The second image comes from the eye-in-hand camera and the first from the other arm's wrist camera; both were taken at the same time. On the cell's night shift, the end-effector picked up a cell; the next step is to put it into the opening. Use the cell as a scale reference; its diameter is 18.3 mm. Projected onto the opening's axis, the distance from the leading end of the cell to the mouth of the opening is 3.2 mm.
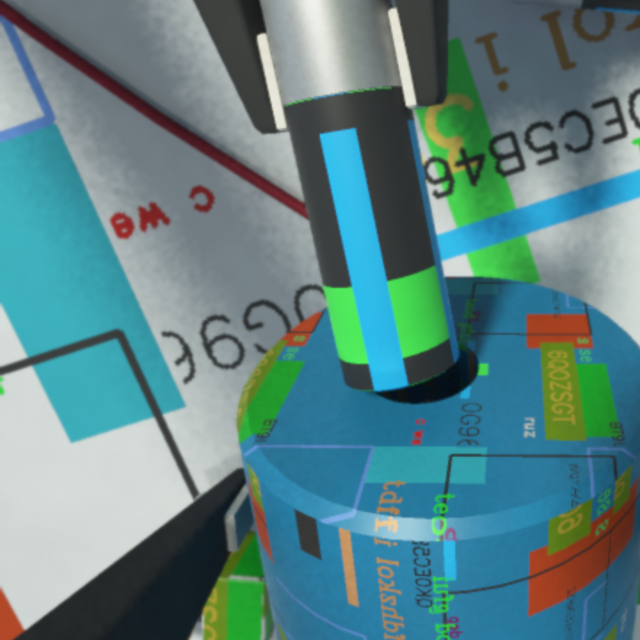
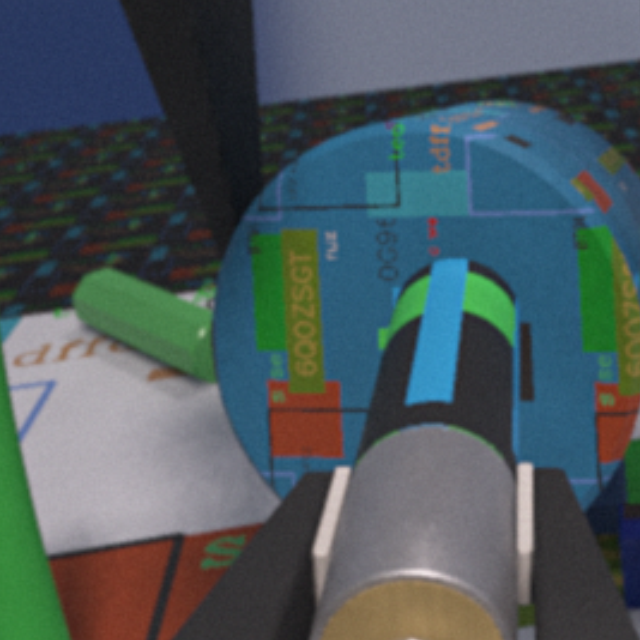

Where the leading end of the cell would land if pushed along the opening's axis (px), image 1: x=404, y=384
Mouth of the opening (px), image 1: x=422, y=367
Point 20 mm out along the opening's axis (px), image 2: x=409, y=382
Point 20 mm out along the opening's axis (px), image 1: x=416, y=260

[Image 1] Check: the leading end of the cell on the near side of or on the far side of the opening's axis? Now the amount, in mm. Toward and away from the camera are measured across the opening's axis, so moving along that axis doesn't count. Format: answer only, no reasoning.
4 mm to the near side

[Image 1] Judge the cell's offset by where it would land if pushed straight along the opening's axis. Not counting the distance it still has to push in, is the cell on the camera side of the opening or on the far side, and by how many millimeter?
On the camera side, 4 mm.
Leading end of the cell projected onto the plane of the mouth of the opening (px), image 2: x=462, y=310
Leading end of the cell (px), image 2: x=456, y=315
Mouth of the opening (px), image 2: x=448, y=340

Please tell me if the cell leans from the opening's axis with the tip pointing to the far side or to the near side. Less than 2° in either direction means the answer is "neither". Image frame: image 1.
Near side
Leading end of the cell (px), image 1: x=402, y=367
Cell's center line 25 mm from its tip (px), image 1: x=371, y=214

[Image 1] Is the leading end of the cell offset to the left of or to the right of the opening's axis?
Left

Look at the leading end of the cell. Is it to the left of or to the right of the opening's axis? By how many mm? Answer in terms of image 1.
3 mm left
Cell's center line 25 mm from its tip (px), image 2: x=444, y=409
